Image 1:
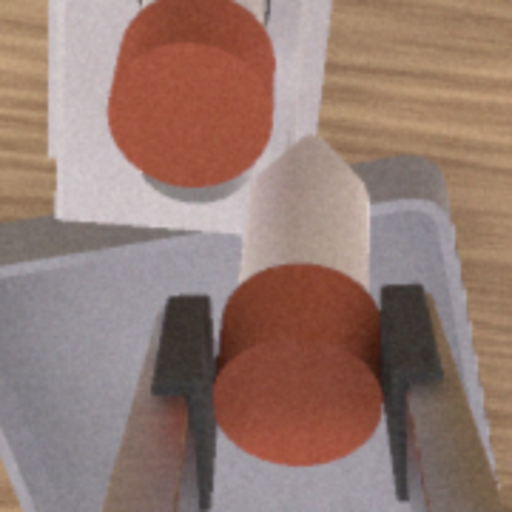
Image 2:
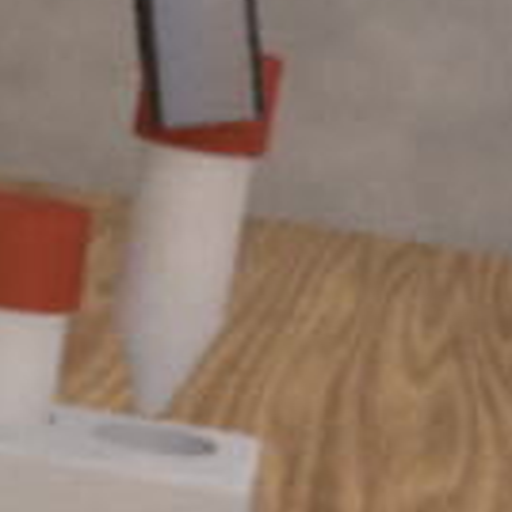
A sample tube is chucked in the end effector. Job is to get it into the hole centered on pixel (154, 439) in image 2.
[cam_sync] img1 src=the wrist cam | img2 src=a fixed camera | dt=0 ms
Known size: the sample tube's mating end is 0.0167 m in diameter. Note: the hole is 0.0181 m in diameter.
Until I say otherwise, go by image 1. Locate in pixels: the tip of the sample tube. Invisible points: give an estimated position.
(311, 146)
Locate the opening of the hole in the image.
(194, 151)
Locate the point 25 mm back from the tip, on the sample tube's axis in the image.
(306, 248)
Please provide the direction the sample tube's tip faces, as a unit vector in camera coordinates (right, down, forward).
[0.01, -0.60, 0.80]
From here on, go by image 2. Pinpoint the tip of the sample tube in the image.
(148, 411)
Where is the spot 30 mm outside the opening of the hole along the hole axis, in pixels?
(185, 236)
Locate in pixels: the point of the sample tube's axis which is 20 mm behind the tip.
(172, 284)
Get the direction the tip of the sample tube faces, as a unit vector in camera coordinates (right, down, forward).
[-0.16, 0.97, 0.20]
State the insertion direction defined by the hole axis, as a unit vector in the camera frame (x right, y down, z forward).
[-0.14, 0.98, 0.17]
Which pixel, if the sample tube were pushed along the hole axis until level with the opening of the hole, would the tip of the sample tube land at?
(148, 413)
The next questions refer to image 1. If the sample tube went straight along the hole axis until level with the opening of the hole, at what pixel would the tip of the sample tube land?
(311, 145)
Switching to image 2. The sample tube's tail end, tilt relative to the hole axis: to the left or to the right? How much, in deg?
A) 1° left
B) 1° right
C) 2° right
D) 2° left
C
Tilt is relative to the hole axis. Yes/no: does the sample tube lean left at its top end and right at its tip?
no
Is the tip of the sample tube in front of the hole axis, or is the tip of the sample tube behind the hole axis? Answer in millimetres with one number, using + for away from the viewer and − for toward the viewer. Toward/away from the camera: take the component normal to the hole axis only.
17.0
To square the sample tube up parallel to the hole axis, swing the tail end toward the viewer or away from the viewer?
Away
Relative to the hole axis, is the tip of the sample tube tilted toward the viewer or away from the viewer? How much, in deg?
Away, 2°
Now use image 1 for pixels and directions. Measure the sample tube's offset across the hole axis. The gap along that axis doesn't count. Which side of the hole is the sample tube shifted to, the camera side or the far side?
The camera side, 2.2 mm.
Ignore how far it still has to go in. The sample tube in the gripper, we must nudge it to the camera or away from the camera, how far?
Away from the camera, 2.2 mm.
